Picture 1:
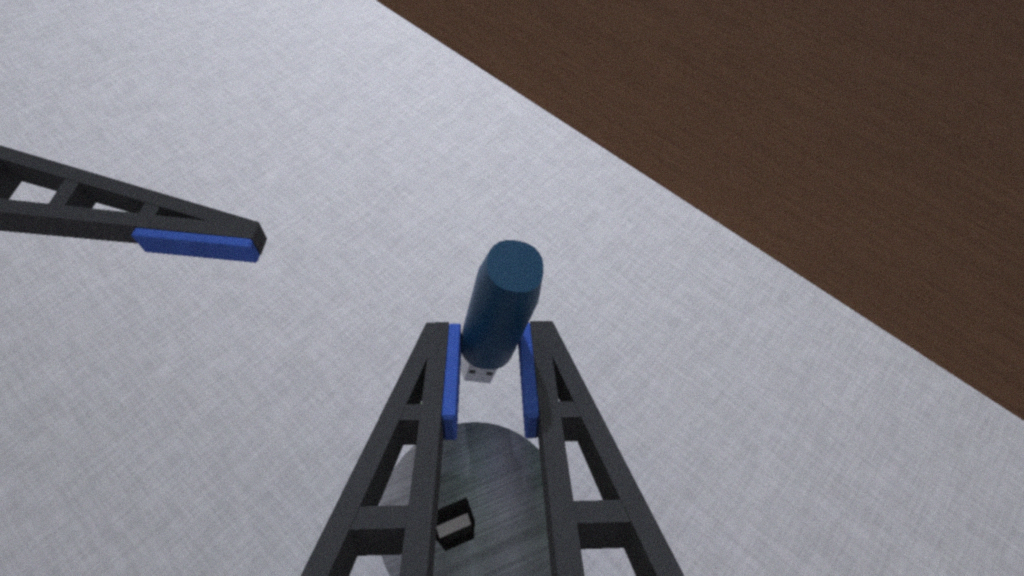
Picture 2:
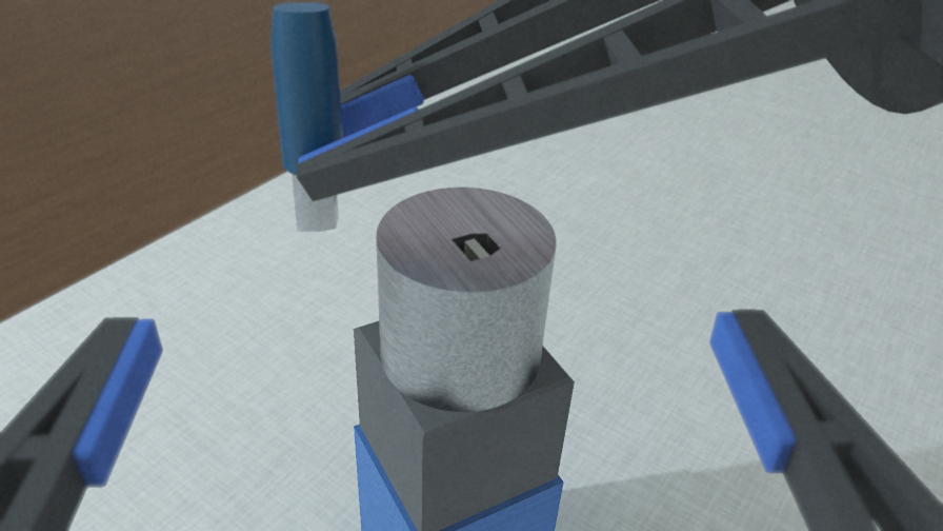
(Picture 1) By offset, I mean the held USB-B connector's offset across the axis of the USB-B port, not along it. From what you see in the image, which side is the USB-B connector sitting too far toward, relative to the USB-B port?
The right
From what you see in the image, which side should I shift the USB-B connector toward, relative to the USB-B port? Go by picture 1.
The left
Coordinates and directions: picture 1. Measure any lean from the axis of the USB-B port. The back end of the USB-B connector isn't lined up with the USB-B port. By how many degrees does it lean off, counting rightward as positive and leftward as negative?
+9°
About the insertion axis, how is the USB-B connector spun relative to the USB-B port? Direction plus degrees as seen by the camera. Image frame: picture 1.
CW 25°
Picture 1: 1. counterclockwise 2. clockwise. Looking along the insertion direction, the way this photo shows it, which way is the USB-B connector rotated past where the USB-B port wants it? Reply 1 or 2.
2
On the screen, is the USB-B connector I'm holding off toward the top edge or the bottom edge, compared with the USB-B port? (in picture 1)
top
